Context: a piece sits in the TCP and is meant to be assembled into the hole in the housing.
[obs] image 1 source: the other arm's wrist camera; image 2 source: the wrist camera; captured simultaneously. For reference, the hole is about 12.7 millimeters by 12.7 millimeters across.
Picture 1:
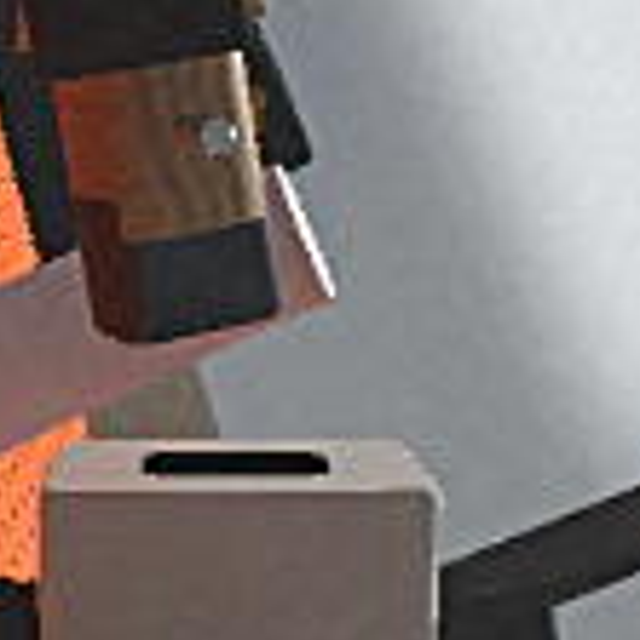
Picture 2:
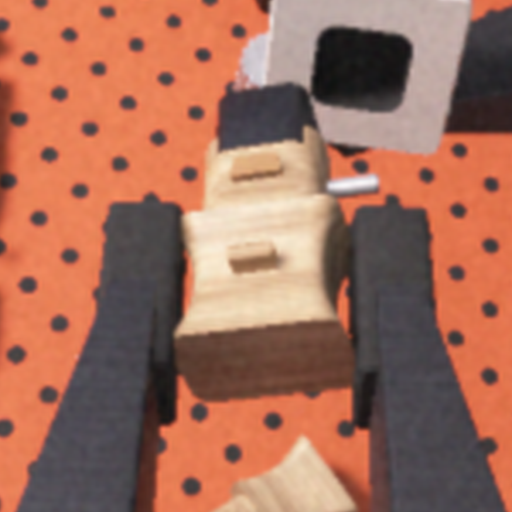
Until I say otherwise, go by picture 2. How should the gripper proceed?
Tilt the piece's tail end 5° left and 9° to the near side, pivoting on its tip. Roll it 18° clockwise, as seen from its tail end. Shift the piece 11 mm right and 3 mm to the near side. Then slide it straight in.

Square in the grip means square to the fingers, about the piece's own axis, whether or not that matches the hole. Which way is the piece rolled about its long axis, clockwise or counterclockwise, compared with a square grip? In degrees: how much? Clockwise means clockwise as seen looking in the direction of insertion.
13° counterclockwise

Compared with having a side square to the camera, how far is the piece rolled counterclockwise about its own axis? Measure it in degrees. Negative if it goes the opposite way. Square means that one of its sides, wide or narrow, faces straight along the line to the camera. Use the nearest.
+13
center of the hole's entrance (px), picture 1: x=234, y=463
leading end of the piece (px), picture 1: x=187, y=323
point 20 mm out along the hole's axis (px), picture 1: x=235, y=161
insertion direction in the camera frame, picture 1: [0.00, 0.97, 0.23]
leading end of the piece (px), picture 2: x=269, y=117
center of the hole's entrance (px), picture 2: x=360, y=70
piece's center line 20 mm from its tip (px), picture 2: x=267, y=240
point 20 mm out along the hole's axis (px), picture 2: x=354, y=164
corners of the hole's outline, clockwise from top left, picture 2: x=318, y=22, x=417, y=35, x=400, y=116, x=307, y=103
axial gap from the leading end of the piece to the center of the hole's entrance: 9 mm
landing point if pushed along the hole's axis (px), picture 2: x=275, y=79
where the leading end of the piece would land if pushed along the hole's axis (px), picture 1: x=188, y=442

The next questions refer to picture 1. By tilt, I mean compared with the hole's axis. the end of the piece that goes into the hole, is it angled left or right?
right
